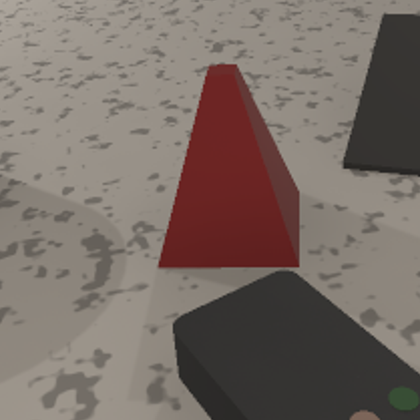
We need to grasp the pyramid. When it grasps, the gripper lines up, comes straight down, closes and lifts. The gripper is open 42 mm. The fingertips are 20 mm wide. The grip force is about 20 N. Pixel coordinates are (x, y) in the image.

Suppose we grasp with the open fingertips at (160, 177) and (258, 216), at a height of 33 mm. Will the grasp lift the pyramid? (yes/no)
no
